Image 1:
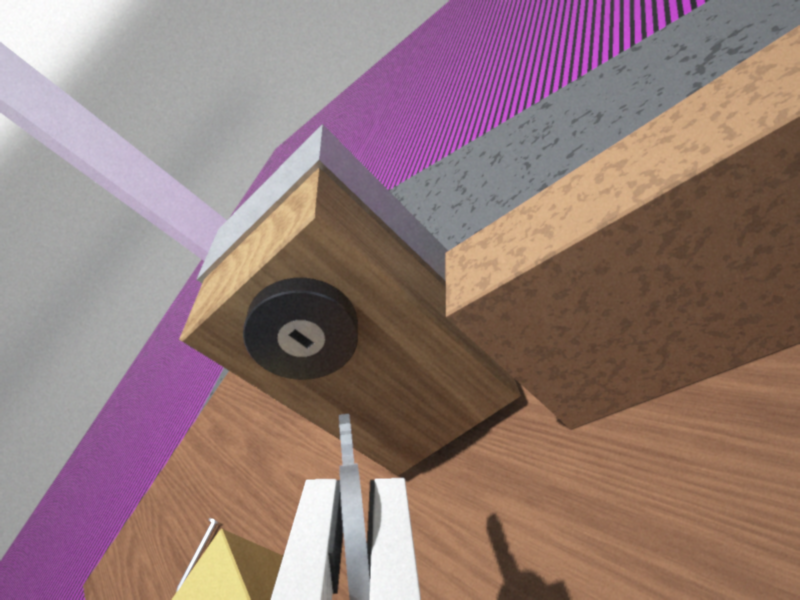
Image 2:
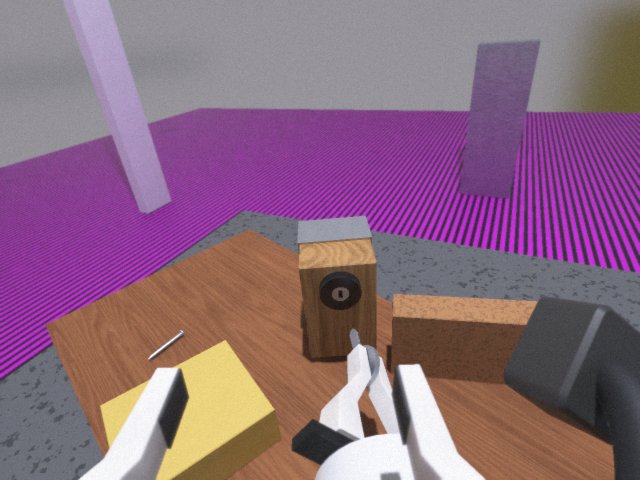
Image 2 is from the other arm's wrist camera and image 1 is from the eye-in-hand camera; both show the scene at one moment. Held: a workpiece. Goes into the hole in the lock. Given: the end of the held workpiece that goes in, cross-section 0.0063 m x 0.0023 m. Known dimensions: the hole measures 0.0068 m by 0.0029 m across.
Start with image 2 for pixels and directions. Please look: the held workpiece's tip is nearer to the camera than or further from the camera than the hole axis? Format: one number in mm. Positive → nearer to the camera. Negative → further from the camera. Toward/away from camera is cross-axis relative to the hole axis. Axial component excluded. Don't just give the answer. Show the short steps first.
Image 2: tip at [353, 329], hole at [340, 294]
Image 1: tip at [344, 417], hole at [301, 338]
Let g be the gap along the axis, d the offset away from image 2's camera, and s the offset to the right in image 2
s ≈ 5.4 mm
In image 2 it looks 24.0 mm out along the axis: 0.63 g + 0.78 d - 0.01 s = 24.0
In image 1 it looks 11.4 mm across the axis (right is positive): 0.83 d + 0.56 s = 11.4
Solving: g = 25.7 mm, d = 10.1 mm
=> -10.1
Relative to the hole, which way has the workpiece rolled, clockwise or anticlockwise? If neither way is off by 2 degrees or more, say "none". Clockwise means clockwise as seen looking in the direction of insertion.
clockwise
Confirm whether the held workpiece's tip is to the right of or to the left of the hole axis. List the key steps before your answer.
Tip at [353, 329], hole at [340, 294]
Gap along the axis ≈ 25.7 mm
Pushed straight in, it lands at [349, 304]
Its miss has a component of 7.6 px to the right
Scale that way ≈ 1.4 px/mm
Offset = 7.6 / 1.4 = 5.4 mm
=> right
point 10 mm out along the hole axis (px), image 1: [298, 364]
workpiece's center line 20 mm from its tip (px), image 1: [350, 489]
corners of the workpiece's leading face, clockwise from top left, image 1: [338, 414], [349, 413], [349, 419], [339, 421]
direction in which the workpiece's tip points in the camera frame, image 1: [-0.15, -0.51, 0.85]
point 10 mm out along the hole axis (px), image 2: [341, 303]
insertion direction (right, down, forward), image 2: [-0.02, -0.50, 0.86]
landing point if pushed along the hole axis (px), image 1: [343, 345]
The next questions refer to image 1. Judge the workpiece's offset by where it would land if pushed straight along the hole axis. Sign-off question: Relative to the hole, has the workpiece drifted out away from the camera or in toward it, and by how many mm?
Out away from the camera, 2.0 mm
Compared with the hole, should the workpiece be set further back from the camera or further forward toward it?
Further forward
